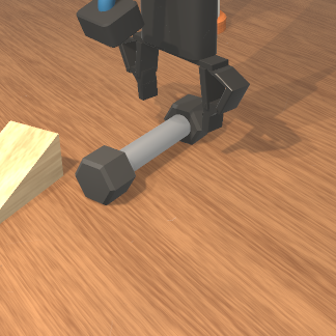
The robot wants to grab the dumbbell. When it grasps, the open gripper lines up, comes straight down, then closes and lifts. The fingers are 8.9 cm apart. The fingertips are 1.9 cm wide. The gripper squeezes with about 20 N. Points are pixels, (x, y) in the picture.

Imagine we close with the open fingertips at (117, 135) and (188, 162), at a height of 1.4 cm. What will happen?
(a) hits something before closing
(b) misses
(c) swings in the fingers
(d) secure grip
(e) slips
d
